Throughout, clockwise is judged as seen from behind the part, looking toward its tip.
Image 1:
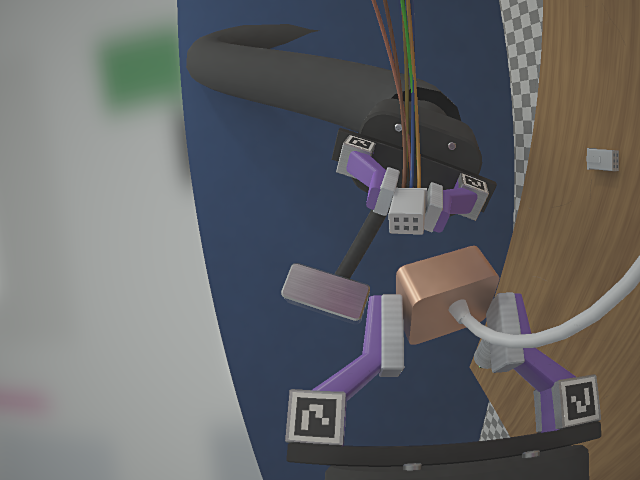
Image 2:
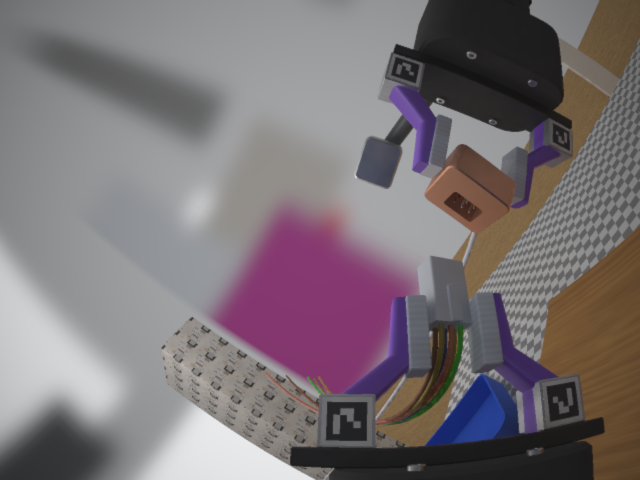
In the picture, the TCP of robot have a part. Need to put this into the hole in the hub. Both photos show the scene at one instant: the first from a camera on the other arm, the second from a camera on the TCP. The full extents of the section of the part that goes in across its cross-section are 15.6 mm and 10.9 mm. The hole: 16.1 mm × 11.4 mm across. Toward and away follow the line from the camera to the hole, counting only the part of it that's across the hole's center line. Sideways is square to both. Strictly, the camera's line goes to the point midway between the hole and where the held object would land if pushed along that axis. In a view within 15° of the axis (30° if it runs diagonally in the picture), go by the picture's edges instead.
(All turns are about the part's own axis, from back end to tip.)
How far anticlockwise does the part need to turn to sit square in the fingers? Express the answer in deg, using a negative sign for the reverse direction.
+20
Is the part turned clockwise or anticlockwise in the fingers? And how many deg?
clockwise, 20°
